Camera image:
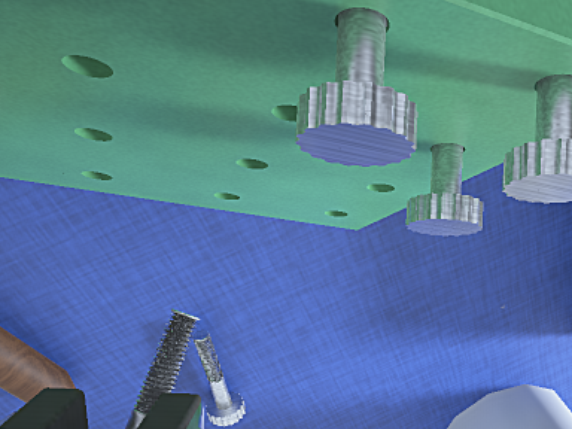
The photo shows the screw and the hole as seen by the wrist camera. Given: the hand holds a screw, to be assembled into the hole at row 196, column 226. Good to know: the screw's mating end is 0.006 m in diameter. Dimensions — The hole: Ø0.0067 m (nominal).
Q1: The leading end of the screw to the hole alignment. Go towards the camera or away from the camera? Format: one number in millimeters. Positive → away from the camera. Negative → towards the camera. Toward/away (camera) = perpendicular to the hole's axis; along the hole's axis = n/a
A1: +38
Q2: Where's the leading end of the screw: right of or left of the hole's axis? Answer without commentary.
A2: Left
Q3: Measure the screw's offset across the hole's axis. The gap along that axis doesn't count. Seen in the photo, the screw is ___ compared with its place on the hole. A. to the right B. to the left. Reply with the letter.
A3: B
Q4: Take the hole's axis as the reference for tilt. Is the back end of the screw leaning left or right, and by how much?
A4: Left, 17°
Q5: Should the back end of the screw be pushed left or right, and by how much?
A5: Right, 17°
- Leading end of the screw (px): [185, 313]
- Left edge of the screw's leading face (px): [170, 308]
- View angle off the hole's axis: 76 degrees
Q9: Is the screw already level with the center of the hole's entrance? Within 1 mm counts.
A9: No
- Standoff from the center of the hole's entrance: 33 mm
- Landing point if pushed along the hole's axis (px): [195, 143]
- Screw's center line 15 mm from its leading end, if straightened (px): [181, 390]
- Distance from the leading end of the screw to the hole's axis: 39 mm
